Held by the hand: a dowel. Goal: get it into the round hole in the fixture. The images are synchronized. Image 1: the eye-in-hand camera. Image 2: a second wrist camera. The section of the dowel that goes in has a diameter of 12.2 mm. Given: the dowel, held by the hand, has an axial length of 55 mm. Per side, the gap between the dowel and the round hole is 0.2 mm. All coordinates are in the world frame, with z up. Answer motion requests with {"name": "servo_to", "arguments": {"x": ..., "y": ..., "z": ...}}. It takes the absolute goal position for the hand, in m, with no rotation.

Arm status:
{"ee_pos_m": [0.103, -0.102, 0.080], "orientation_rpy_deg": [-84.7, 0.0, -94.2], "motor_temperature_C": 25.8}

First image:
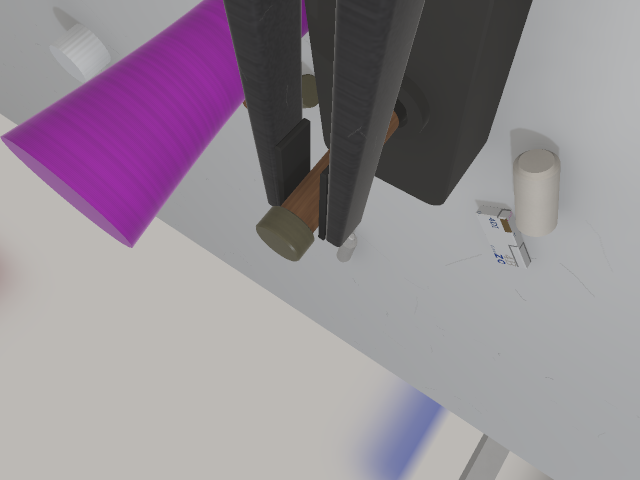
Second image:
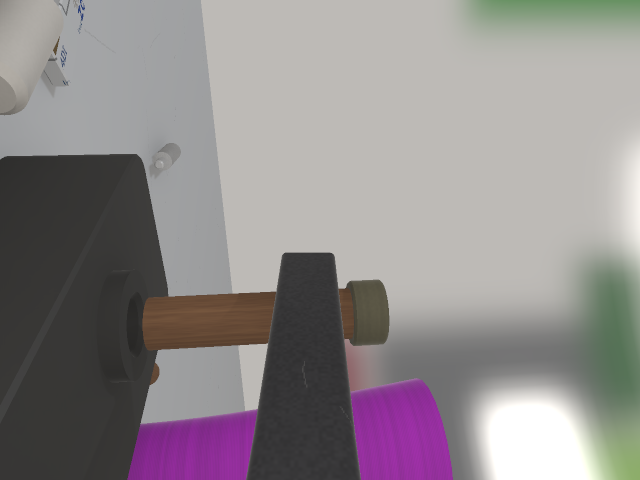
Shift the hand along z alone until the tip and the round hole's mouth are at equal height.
{"name": "servo_to", "arguments": {"x": 0.103, "y": -0.102, "z": 0.077}}
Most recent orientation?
[-84.7, 0.0, -94.2]
